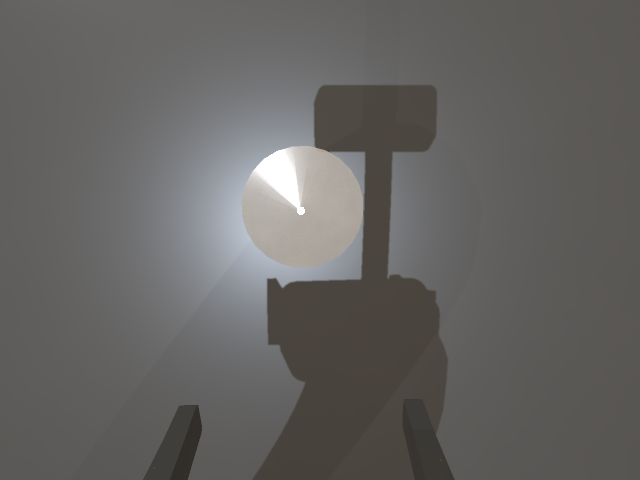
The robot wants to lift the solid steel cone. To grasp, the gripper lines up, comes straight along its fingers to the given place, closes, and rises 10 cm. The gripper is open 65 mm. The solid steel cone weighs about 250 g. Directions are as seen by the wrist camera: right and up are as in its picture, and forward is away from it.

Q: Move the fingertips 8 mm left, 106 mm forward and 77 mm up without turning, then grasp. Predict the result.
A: It slips out of the fingers as they lift.

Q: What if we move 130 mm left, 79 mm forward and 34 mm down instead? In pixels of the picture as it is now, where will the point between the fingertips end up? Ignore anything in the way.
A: (48, 418)

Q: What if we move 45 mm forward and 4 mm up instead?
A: (305, 360)

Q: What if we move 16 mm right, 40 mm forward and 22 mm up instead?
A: (344, 321)
